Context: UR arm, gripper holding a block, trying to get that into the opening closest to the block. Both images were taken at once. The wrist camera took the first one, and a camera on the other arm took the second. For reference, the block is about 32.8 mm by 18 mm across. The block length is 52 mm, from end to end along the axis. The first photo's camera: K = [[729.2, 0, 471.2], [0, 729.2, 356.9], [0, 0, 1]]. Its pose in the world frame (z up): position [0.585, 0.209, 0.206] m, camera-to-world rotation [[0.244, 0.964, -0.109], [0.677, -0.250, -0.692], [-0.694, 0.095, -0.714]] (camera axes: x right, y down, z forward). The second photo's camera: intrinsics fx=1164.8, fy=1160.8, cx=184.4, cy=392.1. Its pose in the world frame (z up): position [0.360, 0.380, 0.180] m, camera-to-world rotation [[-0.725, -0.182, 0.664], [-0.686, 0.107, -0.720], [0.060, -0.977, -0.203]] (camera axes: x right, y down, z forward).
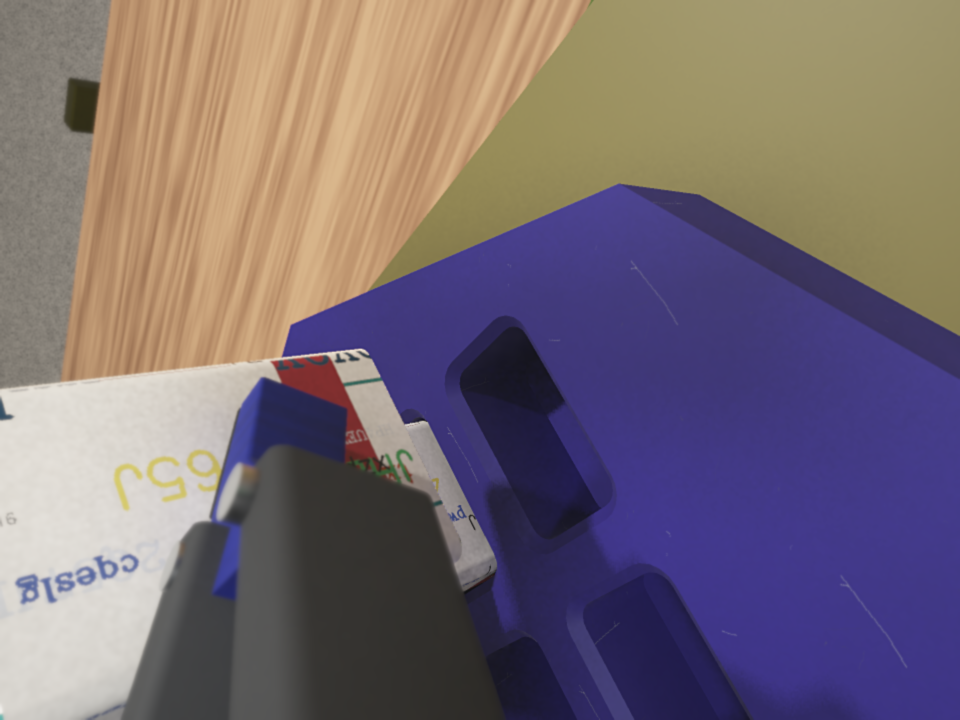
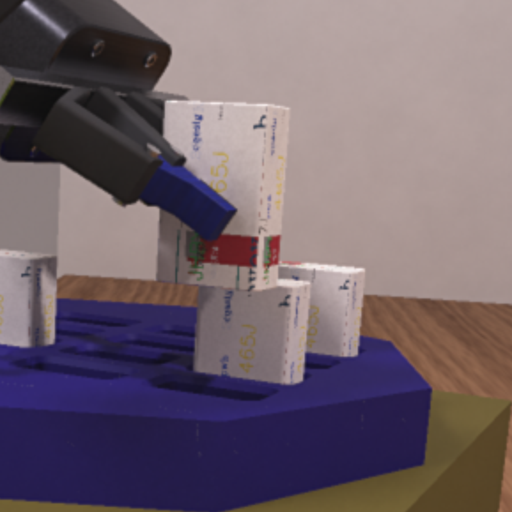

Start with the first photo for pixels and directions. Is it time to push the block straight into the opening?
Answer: Yes. It's lined up and straight, so push it straight in.
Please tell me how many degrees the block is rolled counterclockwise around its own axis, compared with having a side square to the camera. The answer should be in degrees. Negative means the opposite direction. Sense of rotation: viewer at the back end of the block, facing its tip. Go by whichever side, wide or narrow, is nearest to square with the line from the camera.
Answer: 18
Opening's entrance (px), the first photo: (522, 434)
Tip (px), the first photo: (382, 472)
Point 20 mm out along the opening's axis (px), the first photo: (438, 456)
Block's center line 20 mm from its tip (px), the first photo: (255, 506)
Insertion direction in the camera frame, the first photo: [0.69, -0.09, 0.71]
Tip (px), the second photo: (216, 284)
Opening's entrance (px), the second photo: (209, 386)
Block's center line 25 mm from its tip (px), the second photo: (221, 198)
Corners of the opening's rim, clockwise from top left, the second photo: (142, 384), (171, 374), (275, 389), (251, 400)
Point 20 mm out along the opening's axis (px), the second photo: (214, 320)
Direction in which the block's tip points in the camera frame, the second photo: [-0.06, 0.98, 0.20]
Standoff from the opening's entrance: 30.9 mm
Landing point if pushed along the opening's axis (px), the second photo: (209, 386)
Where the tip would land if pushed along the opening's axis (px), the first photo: (522, 434)
